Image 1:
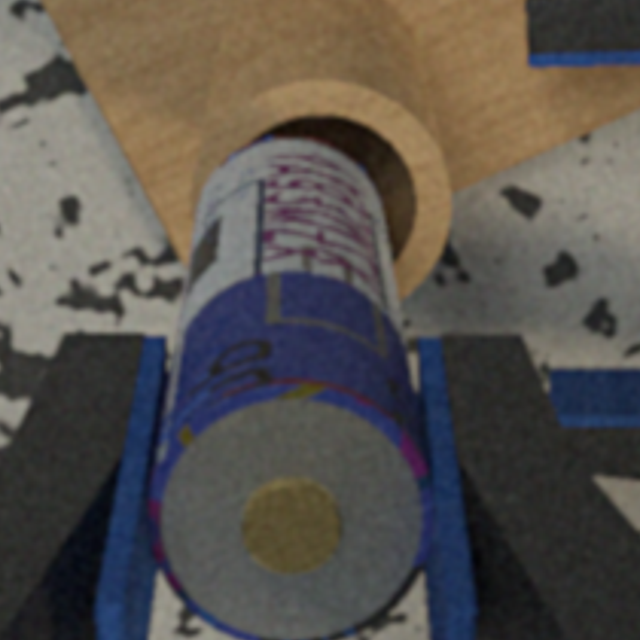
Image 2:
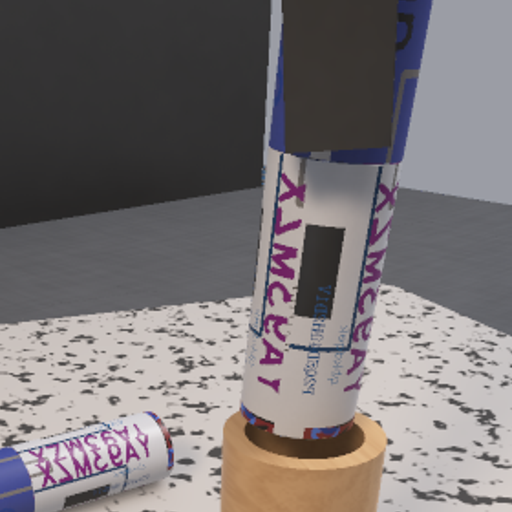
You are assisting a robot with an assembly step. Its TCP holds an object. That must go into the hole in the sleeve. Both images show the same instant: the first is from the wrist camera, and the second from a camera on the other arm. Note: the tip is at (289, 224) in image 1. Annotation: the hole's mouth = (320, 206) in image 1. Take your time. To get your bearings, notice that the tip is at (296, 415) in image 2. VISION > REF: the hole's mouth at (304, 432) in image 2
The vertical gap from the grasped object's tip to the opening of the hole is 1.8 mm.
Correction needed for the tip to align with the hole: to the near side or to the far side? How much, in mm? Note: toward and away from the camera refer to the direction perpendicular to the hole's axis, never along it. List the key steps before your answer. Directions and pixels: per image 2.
Image 2: tip at (296, 415), hole at (304, 432)
Image 1: tip at (289, 224), hole at (320, 206)
Let g be the gap along the axis, d the offset away from image 2's camera, and s the offset to the right in image 2
s ≈ -1.7 mm
In image 2 it looks 3.0 mm out along the axis: 0.91 g + 0.41 d = 3.0
In image 1 it looks -3.5 mm across the axis (right is positive): -1.0 d + 0.06 s = -3.5
Solving: g = 1.8 mm, d = 3.4 mm
So: 3.4 mm to the near side

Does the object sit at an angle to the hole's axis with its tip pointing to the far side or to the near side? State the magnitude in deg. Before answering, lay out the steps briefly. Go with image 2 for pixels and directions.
If it were straight, the object would be seen about 67° from end-on
It's seen about 66° from end-on
Its back end leans 67 - 66 = 1° to the near side, so its tip points to the far side
So: 1° to the far side

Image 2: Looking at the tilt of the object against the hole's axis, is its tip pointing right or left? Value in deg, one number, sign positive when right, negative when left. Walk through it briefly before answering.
Tip at (296, 415)
30 mm back along its center line: (320, 250)
If it were straight, that would be at (310, 248)
The difference has a component of 10.7 px right
At about 6.07 px/mm, that's 10.7 / 6.07 = 1.8 mm
Its back end leans asin(1.8 / 30) = 3° that way, so its tip points left
So: -3

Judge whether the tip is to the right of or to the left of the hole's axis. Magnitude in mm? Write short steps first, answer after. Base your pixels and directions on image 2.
Tip at (296, 415), hole at (304, 432)
Gap along the axis ≈ 1.8 mm
Pushed straight in, it lands at (295, 423)
Its miss has a component of 9.4 px left
Scale that way ≈ 5.49 px/mm
Offset = 9.4 / 5.49 = 1.7 mm
So: 1.7 mm left

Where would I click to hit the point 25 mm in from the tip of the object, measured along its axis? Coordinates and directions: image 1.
(290, 303)

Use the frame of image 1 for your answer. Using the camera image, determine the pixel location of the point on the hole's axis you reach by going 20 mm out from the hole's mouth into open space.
(321, 275)

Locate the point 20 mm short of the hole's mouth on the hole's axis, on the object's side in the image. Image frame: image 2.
(314, 324)

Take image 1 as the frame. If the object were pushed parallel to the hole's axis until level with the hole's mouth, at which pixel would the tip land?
(289, 218)
